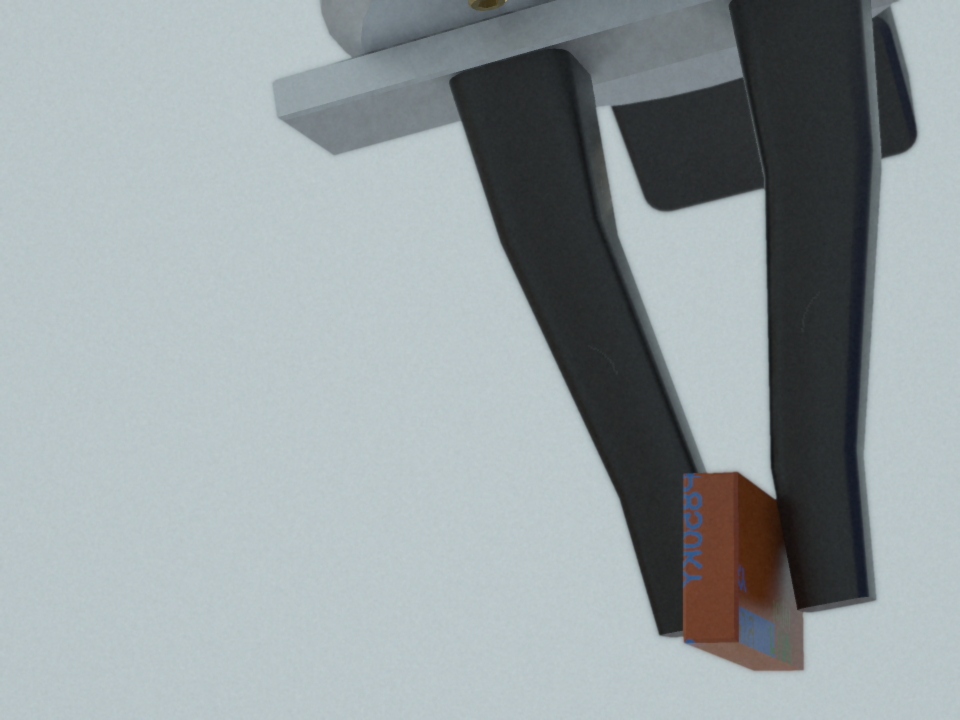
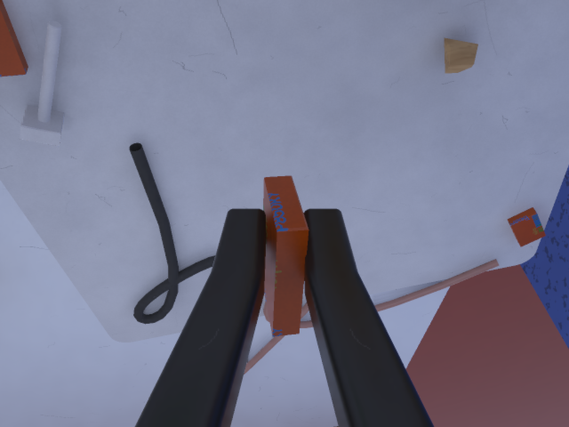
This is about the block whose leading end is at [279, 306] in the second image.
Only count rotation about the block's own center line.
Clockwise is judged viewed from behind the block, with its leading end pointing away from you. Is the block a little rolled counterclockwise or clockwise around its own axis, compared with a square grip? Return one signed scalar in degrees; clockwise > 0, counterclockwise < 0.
-10
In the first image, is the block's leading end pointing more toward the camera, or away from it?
toward
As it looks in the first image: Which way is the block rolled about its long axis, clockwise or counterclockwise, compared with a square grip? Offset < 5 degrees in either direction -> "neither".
clockwise
